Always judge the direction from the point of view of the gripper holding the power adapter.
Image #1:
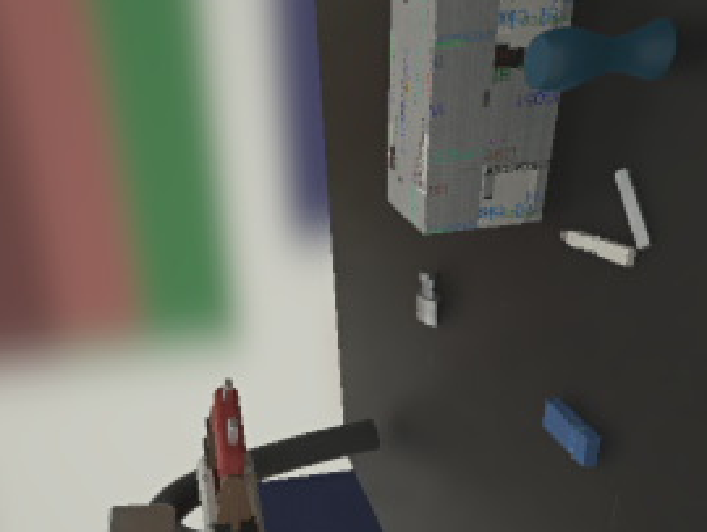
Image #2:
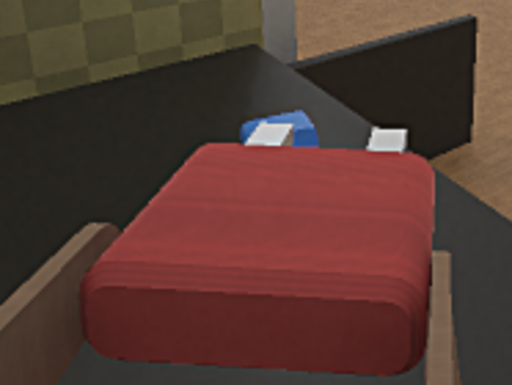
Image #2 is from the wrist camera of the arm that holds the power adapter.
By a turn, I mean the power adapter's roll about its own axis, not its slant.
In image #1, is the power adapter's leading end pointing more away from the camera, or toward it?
Toward
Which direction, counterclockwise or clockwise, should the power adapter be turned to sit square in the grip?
Clockwise
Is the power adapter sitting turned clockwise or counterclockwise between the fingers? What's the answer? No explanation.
Counterclockwise
